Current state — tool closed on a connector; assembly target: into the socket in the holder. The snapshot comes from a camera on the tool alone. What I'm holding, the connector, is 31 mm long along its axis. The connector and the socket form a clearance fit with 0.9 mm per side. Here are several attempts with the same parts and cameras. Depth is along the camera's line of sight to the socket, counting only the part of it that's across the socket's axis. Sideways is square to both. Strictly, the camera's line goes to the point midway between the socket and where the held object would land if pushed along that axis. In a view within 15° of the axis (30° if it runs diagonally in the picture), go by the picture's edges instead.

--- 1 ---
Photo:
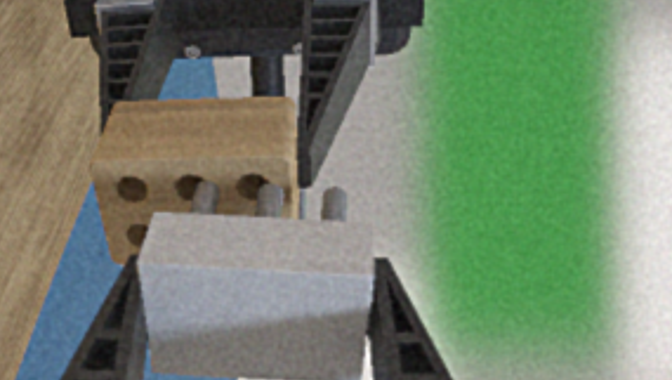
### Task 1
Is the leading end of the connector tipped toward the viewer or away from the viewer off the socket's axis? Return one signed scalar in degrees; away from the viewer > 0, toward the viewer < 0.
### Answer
3

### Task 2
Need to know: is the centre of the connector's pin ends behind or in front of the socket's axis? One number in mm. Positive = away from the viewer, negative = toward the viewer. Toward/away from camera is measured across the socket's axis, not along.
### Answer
-4.2

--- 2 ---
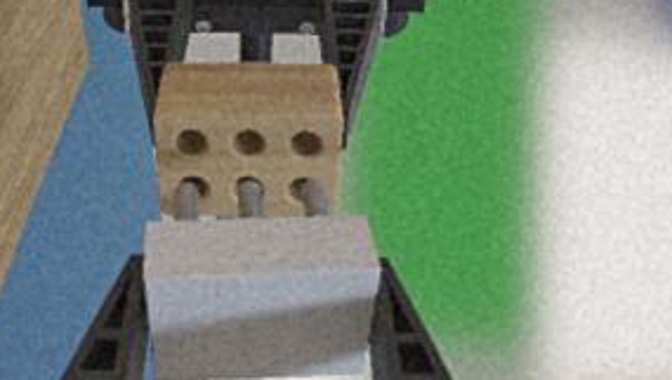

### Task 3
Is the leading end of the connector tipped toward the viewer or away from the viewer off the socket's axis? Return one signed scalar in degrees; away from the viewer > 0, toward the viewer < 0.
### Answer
1

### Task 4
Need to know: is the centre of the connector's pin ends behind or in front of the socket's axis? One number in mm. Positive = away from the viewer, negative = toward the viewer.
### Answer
-3.0

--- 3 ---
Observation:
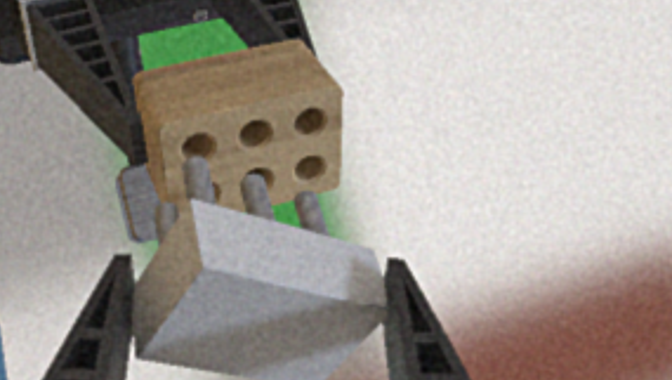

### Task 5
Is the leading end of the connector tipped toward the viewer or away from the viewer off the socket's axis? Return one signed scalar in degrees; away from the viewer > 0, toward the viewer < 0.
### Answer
-3

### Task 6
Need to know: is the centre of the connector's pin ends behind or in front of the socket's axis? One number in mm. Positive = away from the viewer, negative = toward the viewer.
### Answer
-4.7

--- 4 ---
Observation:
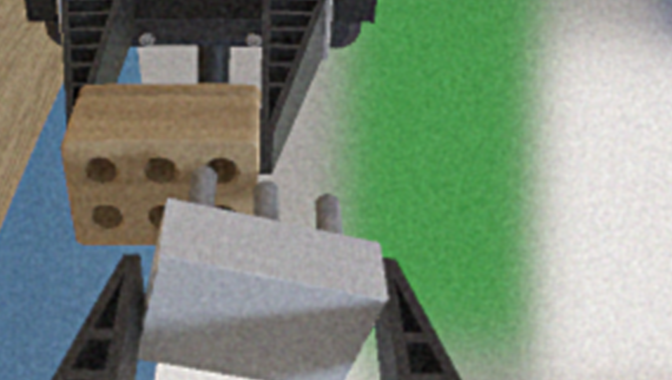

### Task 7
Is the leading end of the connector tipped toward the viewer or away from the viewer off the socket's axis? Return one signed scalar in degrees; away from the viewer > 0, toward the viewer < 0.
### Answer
0

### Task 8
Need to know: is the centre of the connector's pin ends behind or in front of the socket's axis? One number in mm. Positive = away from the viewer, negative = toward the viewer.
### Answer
-4.7

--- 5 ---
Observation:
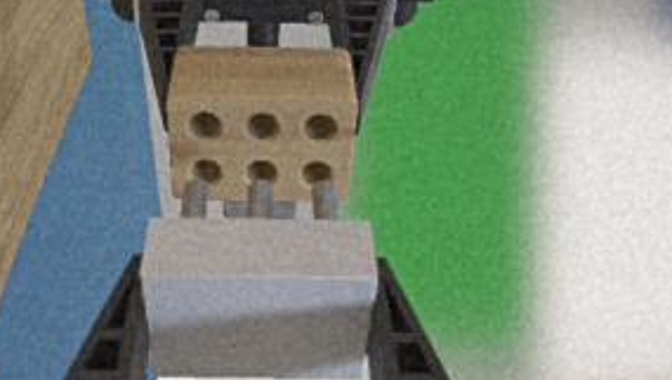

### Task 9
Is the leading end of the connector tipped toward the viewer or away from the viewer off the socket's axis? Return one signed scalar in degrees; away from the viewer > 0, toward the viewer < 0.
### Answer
0

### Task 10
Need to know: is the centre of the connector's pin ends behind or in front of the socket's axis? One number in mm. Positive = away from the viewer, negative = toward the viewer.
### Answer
0.0

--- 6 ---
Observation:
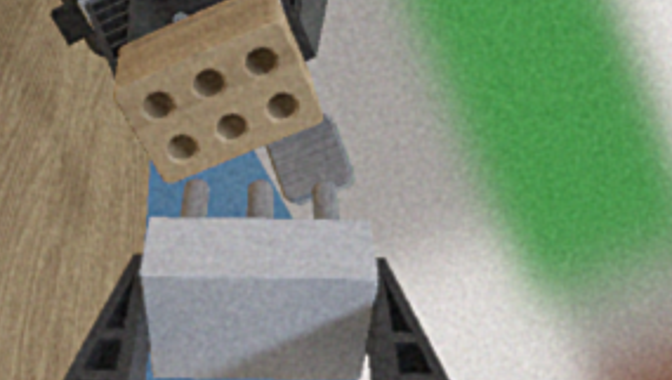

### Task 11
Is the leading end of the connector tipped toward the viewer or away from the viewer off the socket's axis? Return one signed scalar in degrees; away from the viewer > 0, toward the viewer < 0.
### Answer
-2

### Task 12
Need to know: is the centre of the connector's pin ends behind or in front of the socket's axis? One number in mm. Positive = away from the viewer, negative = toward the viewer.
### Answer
8.1

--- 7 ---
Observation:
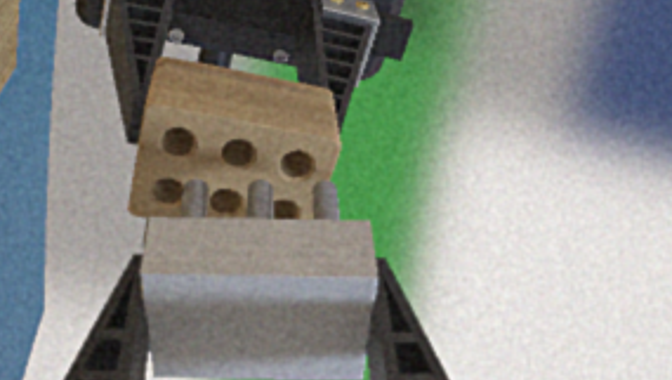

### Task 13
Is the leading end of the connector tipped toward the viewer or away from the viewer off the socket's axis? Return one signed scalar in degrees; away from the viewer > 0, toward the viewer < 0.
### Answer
-3

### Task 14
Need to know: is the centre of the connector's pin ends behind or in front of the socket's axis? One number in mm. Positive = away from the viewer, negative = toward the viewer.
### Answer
1.1

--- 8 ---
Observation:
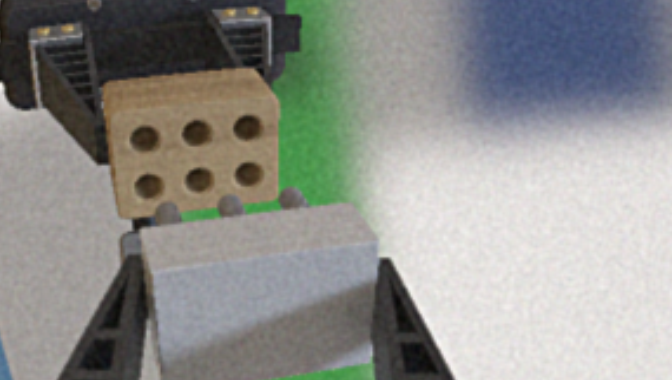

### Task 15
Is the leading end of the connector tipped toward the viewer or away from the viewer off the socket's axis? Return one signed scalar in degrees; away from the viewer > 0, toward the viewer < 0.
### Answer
0

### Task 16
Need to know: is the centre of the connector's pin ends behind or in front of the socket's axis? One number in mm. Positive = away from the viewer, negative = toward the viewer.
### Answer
0.0
